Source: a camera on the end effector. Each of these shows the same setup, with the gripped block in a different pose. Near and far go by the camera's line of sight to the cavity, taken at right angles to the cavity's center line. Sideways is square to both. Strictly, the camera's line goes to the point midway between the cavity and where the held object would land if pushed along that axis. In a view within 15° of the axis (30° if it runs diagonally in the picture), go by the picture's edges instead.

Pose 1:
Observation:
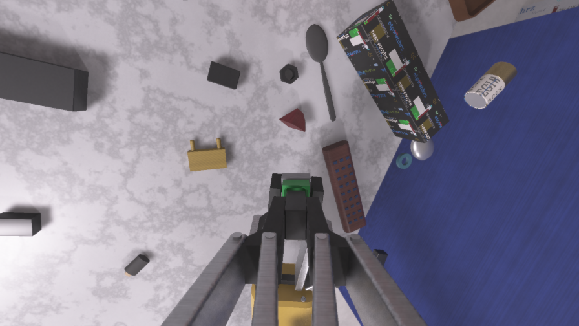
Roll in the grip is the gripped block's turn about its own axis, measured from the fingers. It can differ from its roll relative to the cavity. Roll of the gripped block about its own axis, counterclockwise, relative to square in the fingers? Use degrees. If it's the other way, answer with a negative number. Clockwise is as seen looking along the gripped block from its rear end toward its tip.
0

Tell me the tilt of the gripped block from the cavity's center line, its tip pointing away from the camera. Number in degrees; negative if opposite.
0

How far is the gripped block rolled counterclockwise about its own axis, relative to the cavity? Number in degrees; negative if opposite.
0

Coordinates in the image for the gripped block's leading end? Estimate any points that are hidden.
[295, 203]

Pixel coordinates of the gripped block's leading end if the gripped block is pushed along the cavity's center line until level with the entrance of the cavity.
[295, 202]

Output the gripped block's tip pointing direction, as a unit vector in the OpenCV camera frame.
[0.03, -0.27, 0.96]

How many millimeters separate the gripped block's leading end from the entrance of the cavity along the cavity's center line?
1.9 mm

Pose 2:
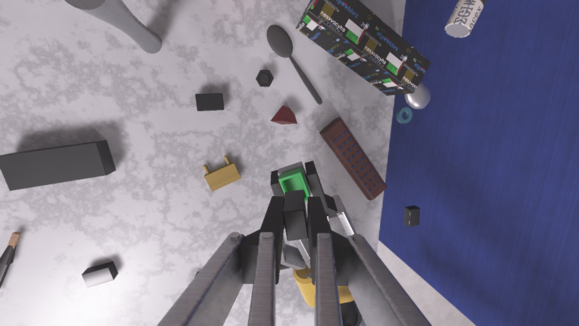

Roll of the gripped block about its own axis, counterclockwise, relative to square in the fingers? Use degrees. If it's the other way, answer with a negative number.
9

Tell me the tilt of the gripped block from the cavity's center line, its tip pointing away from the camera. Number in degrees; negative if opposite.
3

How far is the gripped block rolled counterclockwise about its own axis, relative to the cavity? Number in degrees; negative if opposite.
-11

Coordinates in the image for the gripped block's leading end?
[295, 203]

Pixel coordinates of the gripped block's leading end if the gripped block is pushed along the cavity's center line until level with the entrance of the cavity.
[296, 187]

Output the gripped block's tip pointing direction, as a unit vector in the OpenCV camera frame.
[0.03, -0.27, 0.96]

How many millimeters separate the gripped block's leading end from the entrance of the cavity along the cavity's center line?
27.2 mm

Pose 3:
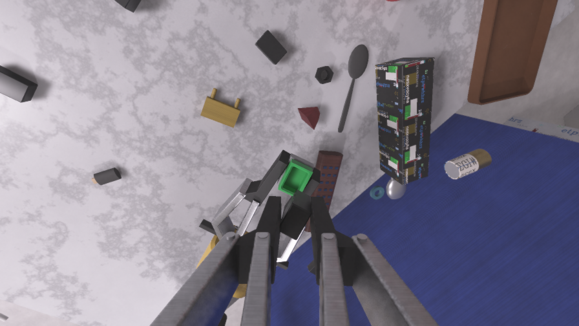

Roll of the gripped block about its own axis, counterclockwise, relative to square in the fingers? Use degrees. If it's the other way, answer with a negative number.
-27

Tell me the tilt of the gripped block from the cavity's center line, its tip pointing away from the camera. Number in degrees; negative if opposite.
6

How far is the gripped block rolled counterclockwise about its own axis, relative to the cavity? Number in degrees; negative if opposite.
-1

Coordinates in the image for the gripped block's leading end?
[298, 204]

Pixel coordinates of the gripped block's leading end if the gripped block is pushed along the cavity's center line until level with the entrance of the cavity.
[298, 190]

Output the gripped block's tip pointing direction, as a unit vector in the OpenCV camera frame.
[0.11, -0.16, 0.98]

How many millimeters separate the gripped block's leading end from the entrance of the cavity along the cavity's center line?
27.9 mm

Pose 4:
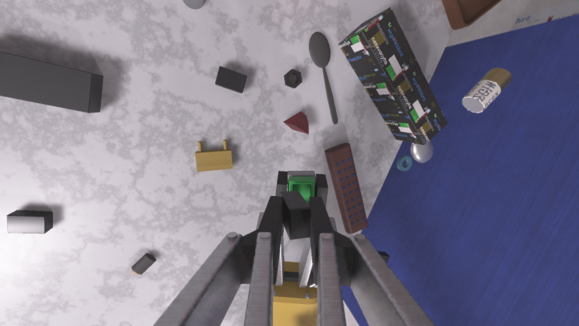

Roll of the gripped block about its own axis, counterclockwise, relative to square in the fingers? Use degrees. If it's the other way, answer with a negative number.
0

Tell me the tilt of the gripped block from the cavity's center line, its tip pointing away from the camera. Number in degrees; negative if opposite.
1

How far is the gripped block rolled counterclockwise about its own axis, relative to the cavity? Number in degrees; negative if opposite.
0

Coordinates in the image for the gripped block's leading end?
[289, 203]

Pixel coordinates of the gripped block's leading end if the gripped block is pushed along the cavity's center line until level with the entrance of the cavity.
[289, 198]

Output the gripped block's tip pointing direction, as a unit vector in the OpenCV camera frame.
[-0.22, -0.22, 0.95]

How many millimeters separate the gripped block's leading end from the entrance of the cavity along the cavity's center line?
11.1 mm

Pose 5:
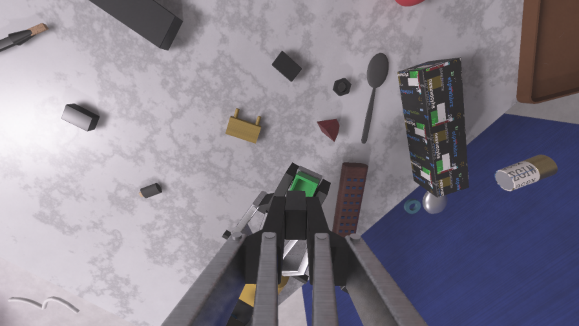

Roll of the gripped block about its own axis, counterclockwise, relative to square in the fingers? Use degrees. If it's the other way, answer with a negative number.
0

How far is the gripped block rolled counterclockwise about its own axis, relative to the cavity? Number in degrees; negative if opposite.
22

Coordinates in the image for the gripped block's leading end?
[295, 203]

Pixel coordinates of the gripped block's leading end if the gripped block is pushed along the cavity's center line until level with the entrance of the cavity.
[302, 190]

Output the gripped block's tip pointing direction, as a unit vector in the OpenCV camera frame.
[0.03, -0.27, 0.96]

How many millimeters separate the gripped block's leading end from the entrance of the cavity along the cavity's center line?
28.1 mm

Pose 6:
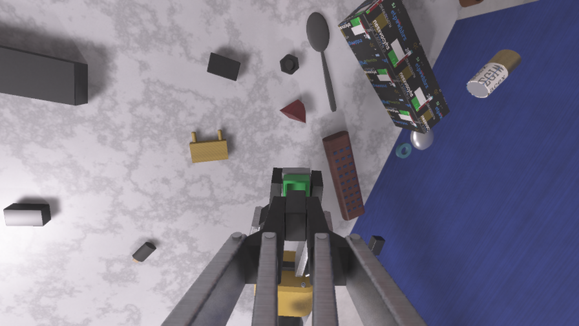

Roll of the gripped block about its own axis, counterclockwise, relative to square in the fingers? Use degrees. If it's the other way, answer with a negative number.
0

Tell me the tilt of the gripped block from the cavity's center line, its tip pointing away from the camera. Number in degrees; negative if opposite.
0

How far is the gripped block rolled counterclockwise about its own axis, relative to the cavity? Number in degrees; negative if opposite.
0

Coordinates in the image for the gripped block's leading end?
[295, 202]

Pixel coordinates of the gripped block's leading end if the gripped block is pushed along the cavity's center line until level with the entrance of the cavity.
[295, 196]

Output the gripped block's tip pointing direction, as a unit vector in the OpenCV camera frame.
[0.03, -0.34, 0.94]

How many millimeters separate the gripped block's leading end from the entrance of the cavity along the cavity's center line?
8.8 mm
